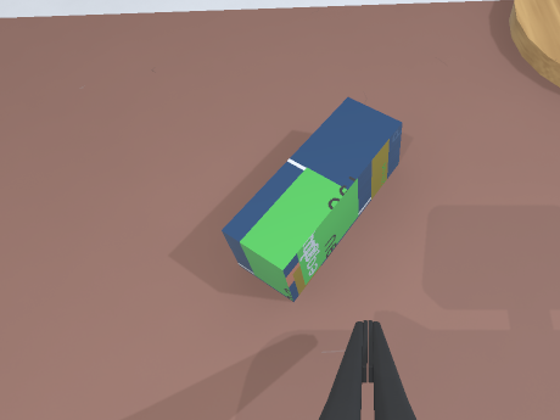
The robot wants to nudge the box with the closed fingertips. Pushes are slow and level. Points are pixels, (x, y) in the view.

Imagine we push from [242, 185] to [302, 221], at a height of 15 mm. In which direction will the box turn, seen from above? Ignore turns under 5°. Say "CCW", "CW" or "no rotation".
CCW
